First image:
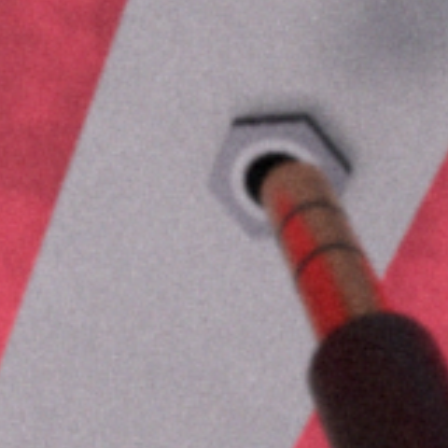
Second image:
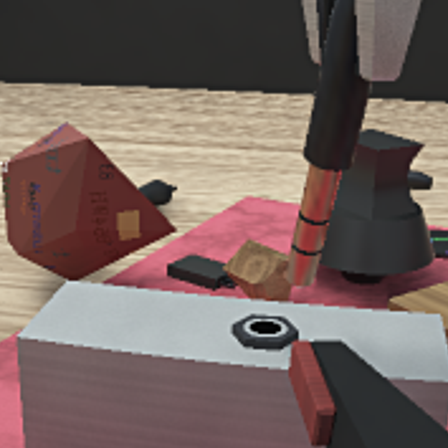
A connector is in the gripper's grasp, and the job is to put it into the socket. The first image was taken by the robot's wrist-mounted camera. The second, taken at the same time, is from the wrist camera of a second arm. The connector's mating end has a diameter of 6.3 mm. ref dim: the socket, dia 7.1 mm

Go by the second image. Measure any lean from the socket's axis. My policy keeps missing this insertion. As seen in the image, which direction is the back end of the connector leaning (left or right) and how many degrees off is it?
Right, 7 degrees

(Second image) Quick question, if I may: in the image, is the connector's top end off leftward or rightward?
It is off 7° rightward.

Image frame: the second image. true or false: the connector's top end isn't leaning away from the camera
true

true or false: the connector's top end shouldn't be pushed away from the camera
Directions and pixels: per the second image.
false

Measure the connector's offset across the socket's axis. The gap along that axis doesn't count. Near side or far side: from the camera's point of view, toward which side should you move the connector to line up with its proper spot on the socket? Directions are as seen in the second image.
Far side
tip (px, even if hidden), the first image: [294, 189]
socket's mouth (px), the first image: [278, 182]
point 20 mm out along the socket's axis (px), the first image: [249, 288]
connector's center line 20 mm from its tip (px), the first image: [343, 300]
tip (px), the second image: [298, 280]
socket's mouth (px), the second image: [265, 327]
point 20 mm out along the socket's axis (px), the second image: [270, 241]
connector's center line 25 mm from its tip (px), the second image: [322, 180]
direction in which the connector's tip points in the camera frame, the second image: [-0.11, 0.85, 0.51]
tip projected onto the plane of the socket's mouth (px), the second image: [294, 331]
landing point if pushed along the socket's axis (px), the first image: [308, 132]

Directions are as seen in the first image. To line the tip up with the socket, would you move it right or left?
left

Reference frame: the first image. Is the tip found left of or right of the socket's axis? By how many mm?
right, 1.6 mm

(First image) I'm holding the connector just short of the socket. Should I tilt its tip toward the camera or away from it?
Toward the camera.

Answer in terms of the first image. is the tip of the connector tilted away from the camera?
yes
